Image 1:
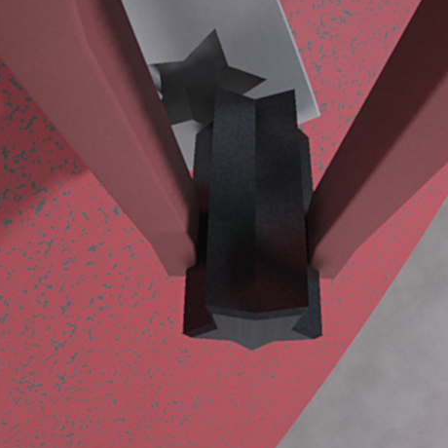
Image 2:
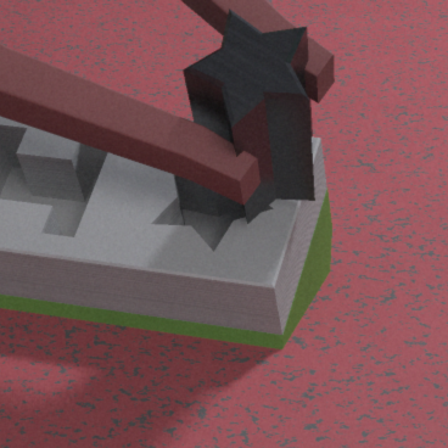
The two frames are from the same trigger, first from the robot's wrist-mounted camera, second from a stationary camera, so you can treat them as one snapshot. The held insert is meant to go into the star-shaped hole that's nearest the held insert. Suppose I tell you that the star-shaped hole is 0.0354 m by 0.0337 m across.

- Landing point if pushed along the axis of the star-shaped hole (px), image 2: (266, 181)
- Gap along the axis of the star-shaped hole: 3.9 mm
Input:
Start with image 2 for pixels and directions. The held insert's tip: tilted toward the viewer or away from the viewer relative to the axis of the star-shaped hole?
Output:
Away
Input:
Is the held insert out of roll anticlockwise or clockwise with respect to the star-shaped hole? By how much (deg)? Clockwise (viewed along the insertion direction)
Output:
Clockwise, 21°
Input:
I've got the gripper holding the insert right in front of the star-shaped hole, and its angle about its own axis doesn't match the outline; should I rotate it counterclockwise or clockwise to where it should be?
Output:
Rotate it 21° counterclockwise.
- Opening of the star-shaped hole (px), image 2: (211, 200)
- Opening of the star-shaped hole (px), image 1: (199, 89)
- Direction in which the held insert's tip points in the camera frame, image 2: [0.08, 0.26, 0.96]
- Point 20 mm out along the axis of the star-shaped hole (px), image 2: (200, 153)
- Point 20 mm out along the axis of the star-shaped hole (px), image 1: (210, 131)
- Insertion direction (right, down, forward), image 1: [-0.20, -0.82, 0.53]
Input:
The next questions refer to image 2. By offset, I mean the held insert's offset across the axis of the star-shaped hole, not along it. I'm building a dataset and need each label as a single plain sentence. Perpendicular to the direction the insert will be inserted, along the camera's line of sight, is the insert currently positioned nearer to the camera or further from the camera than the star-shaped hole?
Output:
It is positioned further from the camera.
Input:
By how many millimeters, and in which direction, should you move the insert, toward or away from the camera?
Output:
3.2 mm toward the camera
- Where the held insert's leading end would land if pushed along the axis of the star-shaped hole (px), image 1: (250, 112)
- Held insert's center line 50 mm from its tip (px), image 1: (253, 283)
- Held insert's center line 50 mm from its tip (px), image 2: (254, 86)
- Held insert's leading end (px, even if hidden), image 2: (265, 172)
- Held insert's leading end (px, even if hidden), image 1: (253, 119)
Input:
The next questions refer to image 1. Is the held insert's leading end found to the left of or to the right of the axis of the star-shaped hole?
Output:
Right
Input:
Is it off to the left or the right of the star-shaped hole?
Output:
right
